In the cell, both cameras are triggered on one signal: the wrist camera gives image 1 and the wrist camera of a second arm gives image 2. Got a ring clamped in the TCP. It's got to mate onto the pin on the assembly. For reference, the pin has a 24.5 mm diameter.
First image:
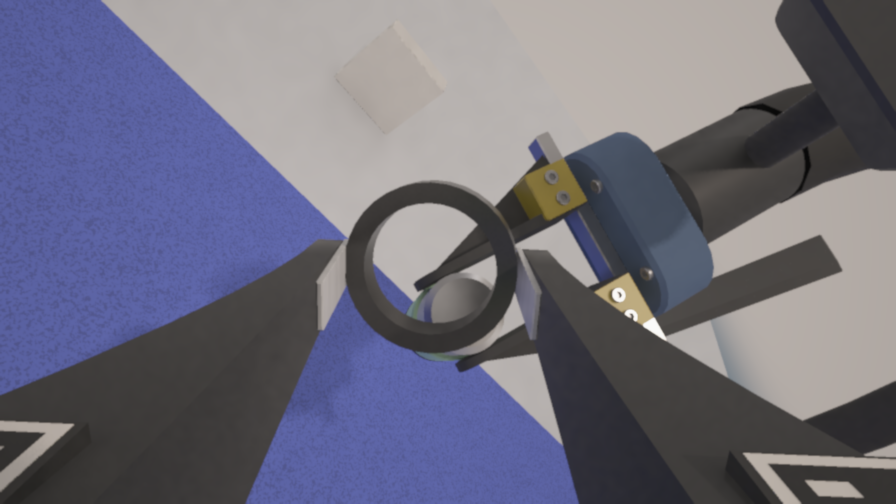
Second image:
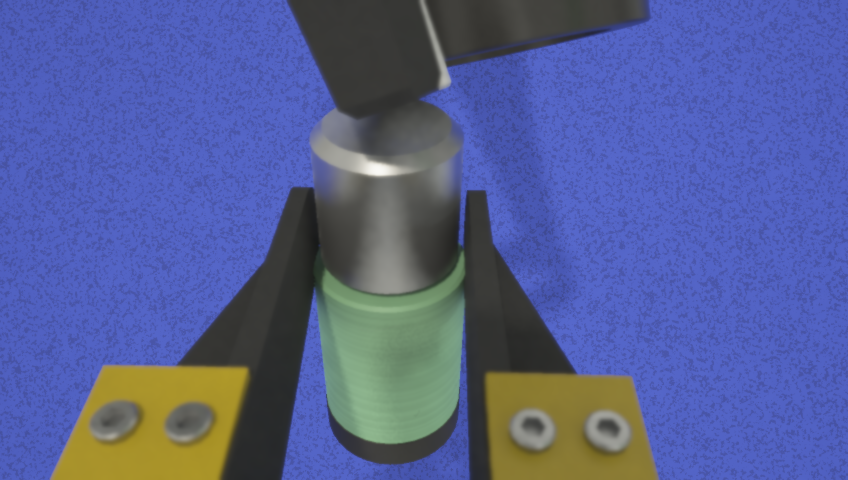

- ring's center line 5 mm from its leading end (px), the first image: x=432, y=266
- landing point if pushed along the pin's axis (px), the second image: x=488, y=116
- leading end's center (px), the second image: x=493, y=54
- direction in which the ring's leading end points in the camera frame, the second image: [0.20, 0.96, 0.22]
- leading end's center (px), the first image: x=434, y=262
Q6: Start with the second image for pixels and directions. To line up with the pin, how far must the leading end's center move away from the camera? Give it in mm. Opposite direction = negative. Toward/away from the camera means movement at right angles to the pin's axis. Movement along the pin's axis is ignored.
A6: -3.5
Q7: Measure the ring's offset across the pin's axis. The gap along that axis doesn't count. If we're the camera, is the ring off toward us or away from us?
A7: away from us
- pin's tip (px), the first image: x=465, y=312
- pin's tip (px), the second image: x=386, y=123
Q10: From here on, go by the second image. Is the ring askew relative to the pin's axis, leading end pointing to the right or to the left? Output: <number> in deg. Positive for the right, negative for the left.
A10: 12.7
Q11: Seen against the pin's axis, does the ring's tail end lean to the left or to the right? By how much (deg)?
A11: 12.7° left
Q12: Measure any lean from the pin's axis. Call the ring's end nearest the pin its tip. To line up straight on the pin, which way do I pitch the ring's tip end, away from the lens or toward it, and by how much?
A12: Away from the lens, 23.8°
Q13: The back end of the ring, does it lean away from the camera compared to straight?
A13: Yes
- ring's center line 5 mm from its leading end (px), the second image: x=487, y=20
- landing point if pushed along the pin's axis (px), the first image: x=430, y=268
